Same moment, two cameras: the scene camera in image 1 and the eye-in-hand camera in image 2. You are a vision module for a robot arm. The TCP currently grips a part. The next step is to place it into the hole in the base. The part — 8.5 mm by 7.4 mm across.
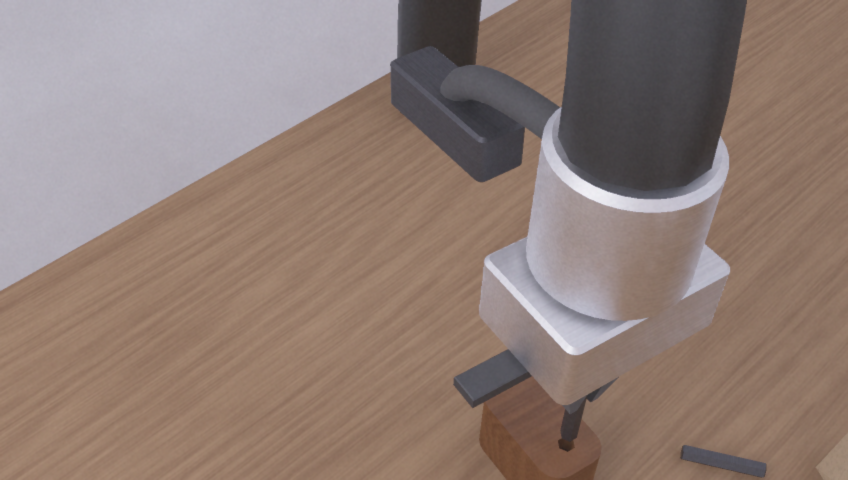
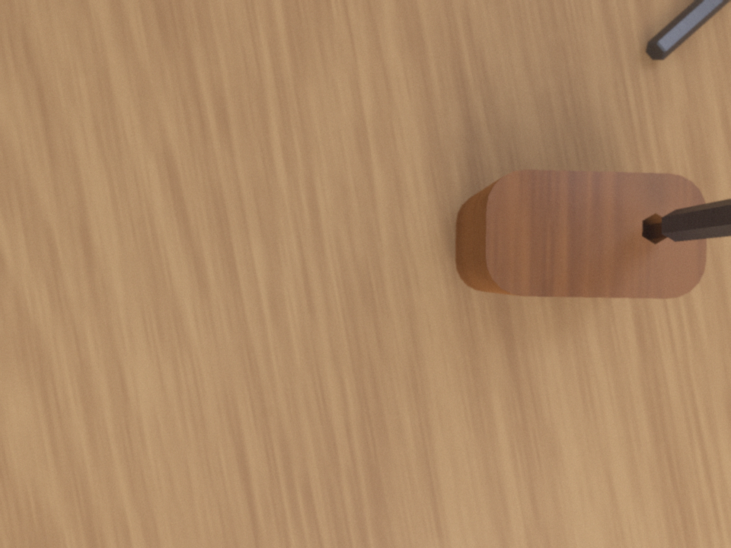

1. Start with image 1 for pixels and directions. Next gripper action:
It's lined up and straight, so push it straight in.
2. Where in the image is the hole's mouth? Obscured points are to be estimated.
(566, 444)
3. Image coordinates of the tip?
(568, 434)
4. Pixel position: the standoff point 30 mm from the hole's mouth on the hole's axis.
(574, 408)
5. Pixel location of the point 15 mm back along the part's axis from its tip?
(572, 416)
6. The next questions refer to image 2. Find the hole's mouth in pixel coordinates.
(655, 228)
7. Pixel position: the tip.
(674, 225)
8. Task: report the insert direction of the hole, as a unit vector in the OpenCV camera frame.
[-0.04, 0.00, 1.00]
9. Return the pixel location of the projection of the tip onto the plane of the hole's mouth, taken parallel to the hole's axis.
(655, 228)
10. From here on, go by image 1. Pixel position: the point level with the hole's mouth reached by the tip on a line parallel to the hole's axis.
(566, 444)
